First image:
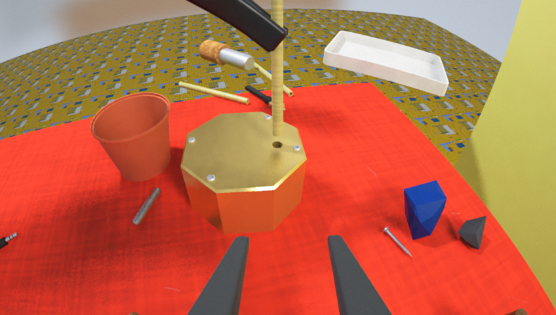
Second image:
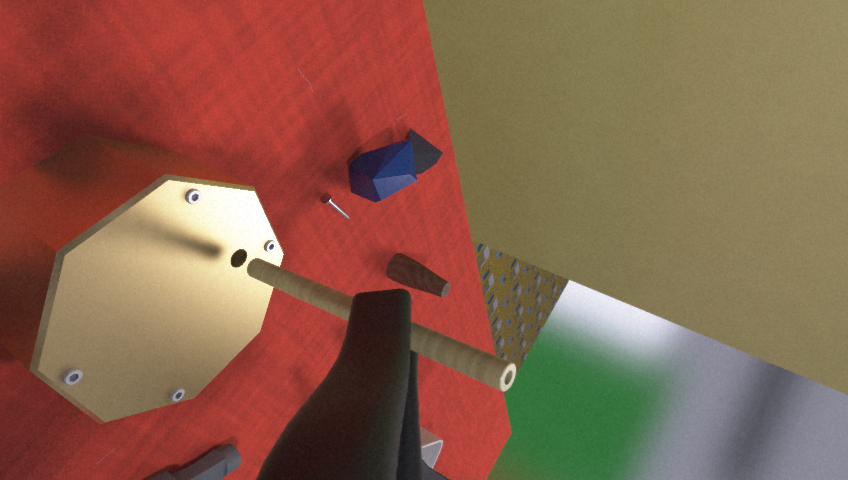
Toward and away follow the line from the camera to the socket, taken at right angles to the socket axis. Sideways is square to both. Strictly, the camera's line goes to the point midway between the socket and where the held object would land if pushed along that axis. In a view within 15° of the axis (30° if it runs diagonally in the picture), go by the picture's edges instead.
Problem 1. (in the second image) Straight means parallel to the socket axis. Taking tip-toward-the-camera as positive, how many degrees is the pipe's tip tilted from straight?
-11 degrees
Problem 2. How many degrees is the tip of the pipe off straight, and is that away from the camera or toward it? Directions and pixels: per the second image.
11°, away from the camera
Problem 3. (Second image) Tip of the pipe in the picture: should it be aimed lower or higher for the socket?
higher
